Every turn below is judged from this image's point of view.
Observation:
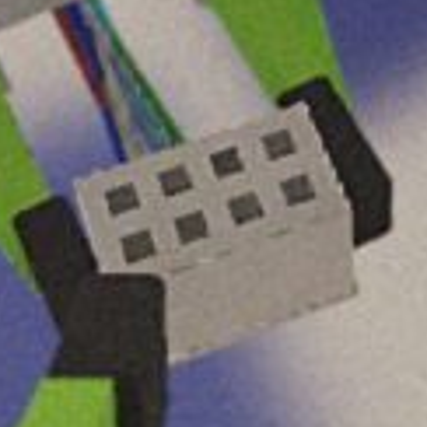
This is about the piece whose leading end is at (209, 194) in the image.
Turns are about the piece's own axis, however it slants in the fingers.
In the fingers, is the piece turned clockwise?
Yes
